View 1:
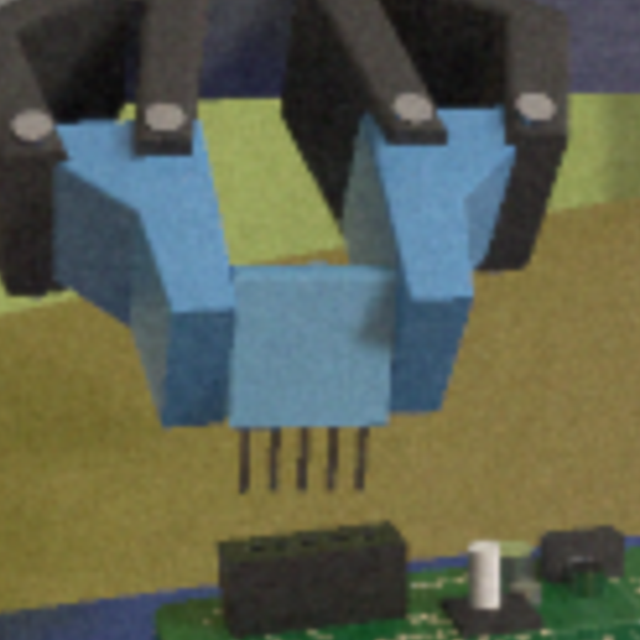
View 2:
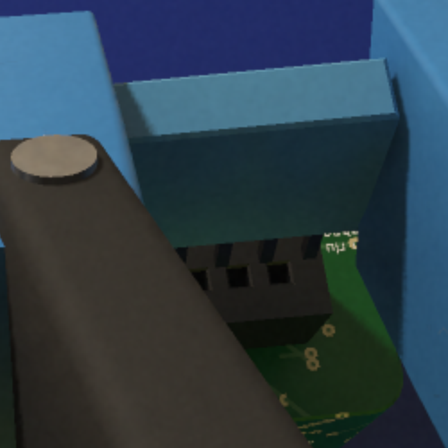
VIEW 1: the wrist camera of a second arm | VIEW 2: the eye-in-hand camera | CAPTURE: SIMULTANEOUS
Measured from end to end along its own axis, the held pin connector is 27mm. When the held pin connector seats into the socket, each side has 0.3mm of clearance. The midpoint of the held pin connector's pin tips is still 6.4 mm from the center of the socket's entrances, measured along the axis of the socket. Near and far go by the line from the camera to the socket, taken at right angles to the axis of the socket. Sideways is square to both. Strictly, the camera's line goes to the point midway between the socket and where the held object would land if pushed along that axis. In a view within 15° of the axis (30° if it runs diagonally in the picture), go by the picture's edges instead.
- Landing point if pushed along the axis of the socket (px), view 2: (207, 284)
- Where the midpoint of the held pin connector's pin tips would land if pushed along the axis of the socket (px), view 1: (304, 541)
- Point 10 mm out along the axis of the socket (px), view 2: (218, 242)
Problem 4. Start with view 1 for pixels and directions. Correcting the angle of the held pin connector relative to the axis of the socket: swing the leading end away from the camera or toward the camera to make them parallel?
Toward
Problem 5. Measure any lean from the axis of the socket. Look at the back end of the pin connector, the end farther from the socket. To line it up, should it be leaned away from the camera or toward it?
Away
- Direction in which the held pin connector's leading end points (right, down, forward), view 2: [0.05, 0.45, 0.89]
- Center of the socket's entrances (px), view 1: (311, 541)
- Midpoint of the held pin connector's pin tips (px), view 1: (301, 490)
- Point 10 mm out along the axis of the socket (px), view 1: (306, 462)
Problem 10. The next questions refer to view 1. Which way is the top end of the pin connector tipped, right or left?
It's tipped right.
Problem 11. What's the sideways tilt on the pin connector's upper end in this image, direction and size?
Right, 6°
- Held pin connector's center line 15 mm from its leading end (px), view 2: (235, 181)
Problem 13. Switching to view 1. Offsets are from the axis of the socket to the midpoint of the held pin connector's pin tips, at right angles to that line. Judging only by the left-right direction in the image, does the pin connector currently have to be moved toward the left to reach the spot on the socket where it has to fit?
No
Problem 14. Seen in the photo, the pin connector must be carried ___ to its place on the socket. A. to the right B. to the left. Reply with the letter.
A
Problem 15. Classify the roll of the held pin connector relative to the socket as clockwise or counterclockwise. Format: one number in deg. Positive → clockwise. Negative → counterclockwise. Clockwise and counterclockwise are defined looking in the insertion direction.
1
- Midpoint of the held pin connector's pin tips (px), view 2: (221, 261)
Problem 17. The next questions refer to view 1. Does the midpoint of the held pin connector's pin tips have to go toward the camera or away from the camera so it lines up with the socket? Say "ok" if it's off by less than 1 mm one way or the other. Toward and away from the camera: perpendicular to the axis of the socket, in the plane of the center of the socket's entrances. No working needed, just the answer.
ok
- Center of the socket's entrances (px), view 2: (198, 280)
